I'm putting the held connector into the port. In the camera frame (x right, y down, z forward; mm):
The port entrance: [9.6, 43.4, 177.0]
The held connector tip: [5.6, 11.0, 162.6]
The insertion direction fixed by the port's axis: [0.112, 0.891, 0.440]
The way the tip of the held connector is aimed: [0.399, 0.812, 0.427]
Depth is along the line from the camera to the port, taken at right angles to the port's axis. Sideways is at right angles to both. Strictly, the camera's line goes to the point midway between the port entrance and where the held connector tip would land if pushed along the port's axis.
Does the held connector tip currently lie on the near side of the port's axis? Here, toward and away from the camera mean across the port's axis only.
no
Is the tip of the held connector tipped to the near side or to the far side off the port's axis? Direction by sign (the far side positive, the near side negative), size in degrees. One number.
1
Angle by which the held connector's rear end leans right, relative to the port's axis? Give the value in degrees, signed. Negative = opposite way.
-17
